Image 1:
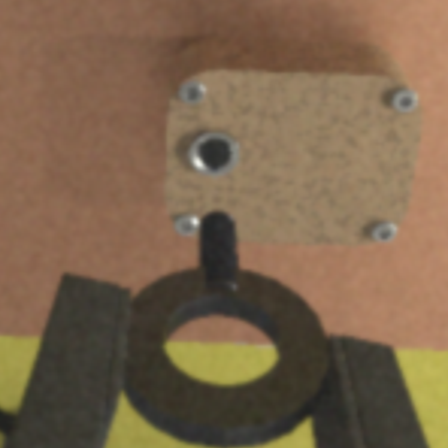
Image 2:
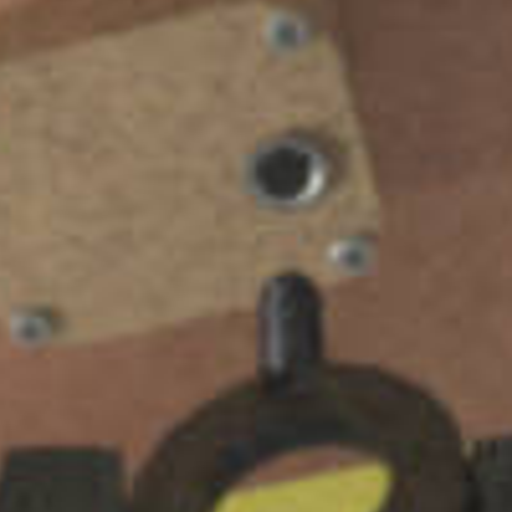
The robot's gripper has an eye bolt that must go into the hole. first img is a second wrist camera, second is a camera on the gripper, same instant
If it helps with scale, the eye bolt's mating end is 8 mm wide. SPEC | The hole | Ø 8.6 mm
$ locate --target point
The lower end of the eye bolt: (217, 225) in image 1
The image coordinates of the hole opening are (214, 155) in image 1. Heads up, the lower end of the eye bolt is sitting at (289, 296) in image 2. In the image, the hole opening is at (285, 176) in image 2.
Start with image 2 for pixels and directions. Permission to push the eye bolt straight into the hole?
Yes. It's lined up and straight, so push it straight in.
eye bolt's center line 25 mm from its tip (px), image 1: (220, 312)
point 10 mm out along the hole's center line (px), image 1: (215, 178)
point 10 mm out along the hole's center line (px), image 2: (286, 216)
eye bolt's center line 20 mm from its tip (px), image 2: (293, 410)
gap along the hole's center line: 2.7 cm
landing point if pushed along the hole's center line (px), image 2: (285, 177)
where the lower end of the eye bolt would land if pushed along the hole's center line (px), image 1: (214, 154)
